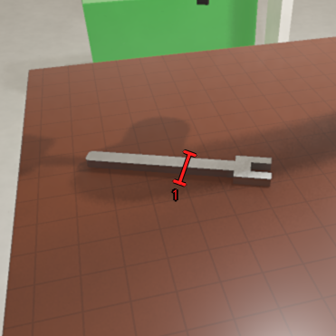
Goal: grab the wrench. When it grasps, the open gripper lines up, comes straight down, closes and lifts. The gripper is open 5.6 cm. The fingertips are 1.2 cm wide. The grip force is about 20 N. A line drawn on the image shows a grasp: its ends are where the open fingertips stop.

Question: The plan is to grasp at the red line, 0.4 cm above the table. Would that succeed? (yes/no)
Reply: yes
